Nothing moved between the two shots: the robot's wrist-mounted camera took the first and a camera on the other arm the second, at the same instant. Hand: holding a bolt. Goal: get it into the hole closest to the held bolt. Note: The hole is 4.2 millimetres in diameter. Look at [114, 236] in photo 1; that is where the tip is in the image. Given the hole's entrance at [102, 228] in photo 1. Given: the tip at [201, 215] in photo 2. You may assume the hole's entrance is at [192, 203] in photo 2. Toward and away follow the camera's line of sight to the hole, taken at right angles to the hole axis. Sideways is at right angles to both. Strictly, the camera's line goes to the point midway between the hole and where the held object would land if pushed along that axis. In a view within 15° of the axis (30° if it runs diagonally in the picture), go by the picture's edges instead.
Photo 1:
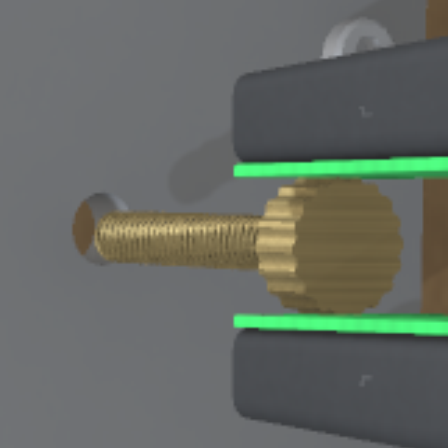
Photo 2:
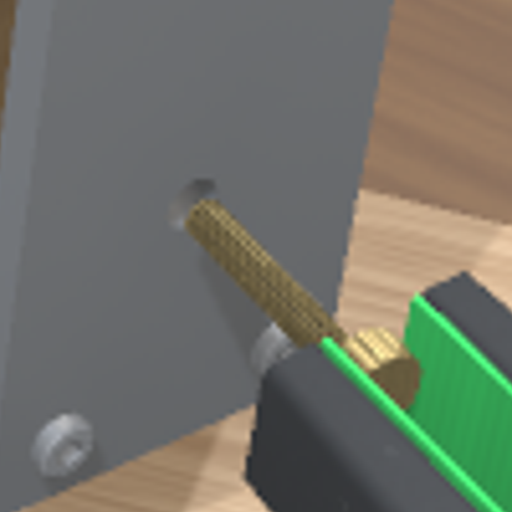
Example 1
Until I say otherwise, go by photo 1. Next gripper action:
It's lined up and straight, so guide it straight in.

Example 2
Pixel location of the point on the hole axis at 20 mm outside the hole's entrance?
[335, 237]

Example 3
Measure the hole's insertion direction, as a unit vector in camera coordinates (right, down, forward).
[-0.40, -0.03, 0.91]

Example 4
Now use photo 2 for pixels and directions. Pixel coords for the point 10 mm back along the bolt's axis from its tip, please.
[288, 306]

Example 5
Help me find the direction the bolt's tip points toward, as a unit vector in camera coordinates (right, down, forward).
[-0.60, -0.46, 0.66]

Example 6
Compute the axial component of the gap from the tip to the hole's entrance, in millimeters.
2 mm

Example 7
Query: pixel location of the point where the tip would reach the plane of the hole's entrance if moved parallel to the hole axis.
[188, 201]

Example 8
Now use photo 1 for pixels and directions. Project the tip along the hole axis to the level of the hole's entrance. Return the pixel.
[98, 235]
